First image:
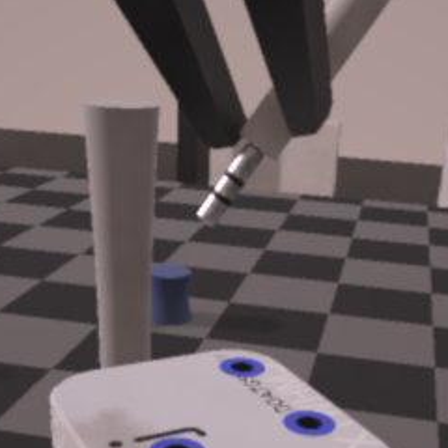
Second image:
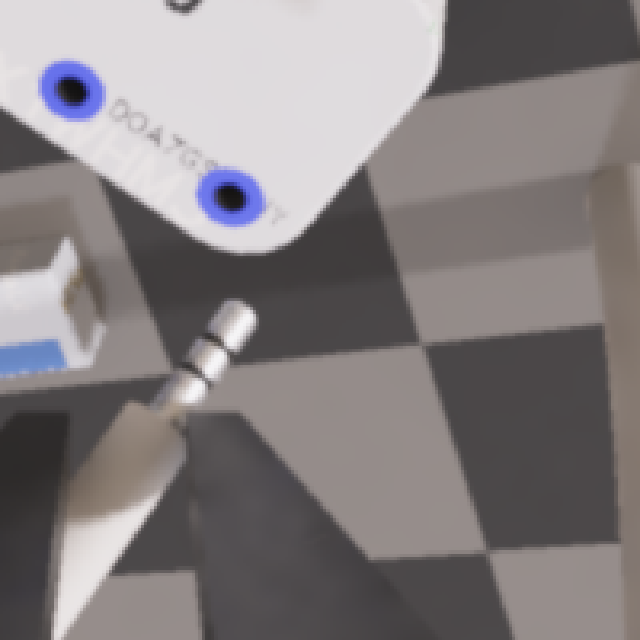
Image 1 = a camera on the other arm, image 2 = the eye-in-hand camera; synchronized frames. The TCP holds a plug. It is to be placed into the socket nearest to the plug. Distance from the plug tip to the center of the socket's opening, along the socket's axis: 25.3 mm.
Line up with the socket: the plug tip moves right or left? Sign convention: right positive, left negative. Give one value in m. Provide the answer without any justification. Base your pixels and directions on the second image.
-0.0046

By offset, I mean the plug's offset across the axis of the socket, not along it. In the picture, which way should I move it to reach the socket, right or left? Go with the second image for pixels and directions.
left
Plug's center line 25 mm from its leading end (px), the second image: (83, 532)

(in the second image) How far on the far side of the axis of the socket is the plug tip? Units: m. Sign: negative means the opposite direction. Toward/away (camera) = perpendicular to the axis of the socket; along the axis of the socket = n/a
-0.0057

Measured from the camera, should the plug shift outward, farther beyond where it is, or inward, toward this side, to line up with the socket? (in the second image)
Outward
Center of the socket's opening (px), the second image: (230, 197)
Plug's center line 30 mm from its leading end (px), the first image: (320, 57)
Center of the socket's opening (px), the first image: (242, 367)
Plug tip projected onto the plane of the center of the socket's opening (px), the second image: (282, 169)
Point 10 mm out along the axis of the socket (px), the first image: (245, 313)
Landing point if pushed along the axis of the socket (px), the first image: (200, 367)

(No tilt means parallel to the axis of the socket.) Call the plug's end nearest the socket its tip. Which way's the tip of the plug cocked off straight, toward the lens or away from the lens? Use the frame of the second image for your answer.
Toward

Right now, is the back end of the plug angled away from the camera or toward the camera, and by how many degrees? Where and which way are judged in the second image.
Away from the camera, 29 degrees
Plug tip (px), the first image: (204, 222)

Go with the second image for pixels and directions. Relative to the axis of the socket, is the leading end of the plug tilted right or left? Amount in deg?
Right, 18°

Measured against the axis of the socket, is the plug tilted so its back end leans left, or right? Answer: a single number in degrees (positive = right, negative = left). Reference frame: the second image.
-18
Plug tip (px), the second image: (243, 309)
